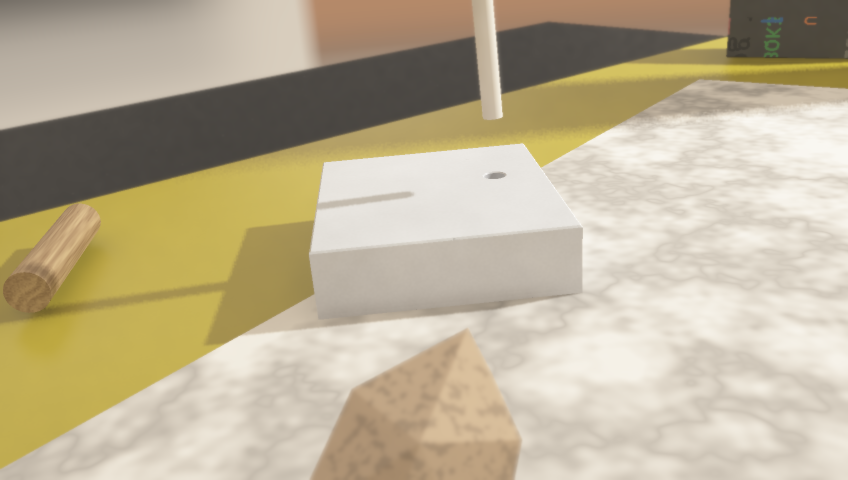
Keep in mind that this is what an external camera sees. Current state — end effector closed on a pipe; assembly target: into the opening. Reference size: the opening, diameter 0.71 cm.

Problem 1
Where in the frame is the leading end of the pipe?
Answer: (492, 117)
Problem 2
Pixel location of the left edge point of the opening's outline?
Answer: (483, 175)
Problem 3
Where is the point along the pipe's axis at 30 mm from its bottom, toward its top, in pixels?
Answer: (483, 18)
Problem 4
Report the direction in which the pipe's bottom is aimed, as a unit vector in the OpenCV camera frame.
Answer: [0.12, 0.91, 0.39]
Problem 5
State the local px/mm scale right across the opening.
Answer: 3.0
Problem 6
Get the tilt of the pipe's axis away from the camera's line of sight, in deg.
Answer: 76°
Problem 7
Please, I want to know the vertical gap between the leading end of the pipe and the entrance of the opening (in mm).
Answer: 21.5 mm
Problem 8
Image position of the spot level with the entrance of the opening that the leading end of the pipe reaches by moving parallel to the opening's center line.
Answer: (495, 182)
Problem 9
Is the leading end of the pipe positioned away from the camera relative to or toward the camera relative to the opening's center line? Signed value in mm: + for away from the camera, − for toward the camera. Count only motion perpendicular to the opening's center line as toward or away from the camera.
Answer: -7.3
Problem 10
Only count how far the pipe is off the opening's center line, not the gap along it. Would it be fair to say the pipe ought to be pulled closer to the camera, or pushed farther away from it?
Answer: pushed
